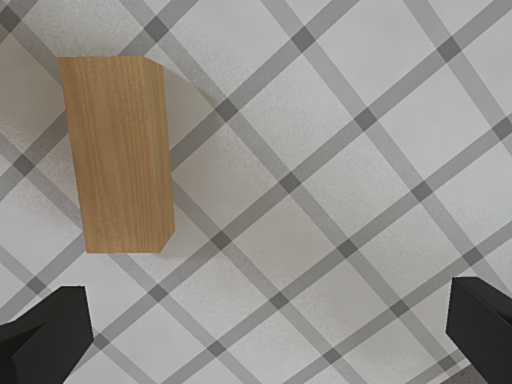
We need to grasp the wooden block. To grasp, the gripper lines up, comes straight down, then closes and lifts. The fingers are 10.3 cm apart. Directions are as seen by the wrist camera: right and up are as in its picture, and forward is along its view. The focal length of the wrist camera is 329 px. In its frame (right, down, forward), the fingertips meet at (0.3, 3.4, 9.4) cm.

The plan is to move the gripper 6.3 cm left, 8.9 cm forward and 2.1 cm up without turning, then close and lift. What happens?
It's held firmly, and lifts cleanly.

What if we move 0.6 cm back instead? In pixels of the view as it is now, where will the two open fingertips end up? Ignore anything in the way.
(79, 321) and (460, 312)

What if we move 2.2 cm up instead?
(89, 235) and (448, 226)
